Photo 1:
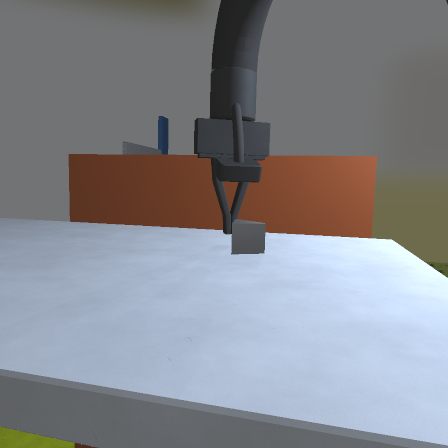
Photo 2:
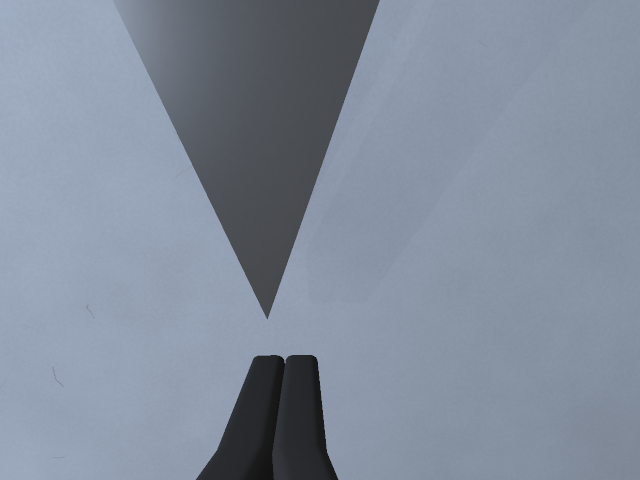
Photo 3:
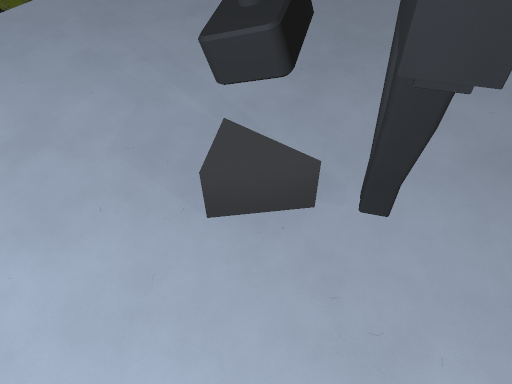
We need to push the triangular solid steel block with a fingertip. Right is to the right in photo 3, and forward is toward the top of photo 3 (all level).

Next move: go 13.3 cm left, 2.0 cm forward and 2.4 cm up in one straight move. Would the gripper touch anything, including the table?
Yes.
